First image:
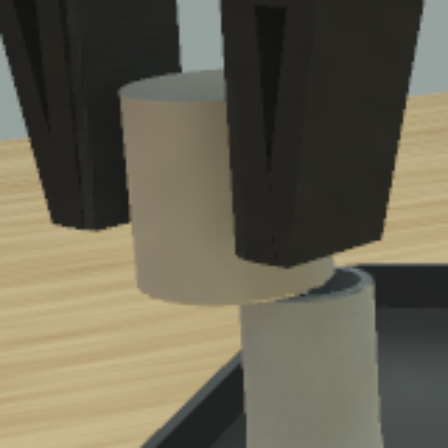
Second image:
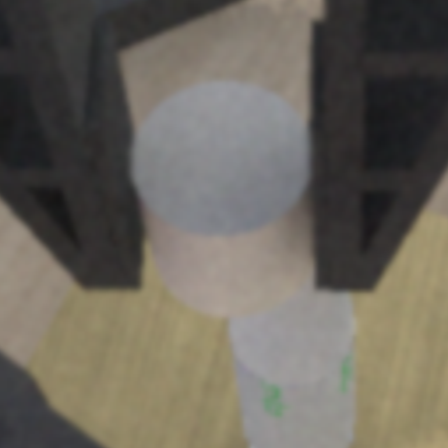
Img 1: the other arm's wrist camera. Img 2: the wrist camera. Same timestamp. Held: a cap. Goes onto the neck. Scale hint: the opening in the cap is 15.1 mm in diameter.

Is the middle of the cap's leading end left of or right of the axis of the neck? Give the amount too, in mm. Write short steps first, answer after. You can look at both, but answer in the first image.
Lower end at x=236, y=279, neck at x=305, y=281
Gap along the axis ≈ 0.3 mm
Pushed straight on, it lands at x=236, y=282
Its miss has a component of 69.2 px left
Scale that way ≈ 10.38 px/mm
Offset = 69.2 / 10.38 = 6.7 mm
=> left, 6.7 mm
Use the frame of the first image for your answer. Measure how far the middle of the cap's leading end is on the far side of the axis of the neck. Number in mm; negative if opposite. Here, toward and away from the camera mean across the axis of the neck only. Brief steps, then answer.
The first image: lower end at x=236, y=279, neck at x=305, y=281
The second image: lower end at x=235, y=244, neck at x=283, y=216
Let g be the gap along the axis, d the offset away from the first image's camera, and s the offset to the right in the first image
s ≈ -6.7 mm
In the first image it looks 0.5 mm out along the axis: 0.97 g + 0.26 d = 0.5
In the second image it looks -5.8 mm across the axis (right is positive): -0.65 d + 0.76 s = -5.8
Solving: g = 0.2 mm, d = 1.1 mm
=> 1.1
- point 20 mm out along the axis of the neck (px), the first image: x=294, y=75
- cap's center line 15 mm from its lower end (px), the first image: x=224, y=126
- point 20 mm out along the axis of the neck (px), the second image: x=276, y=120
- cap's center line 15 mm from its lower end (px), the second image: x=225, y=177
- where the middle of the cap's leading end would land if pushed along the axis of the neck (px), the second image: x=235, y=246
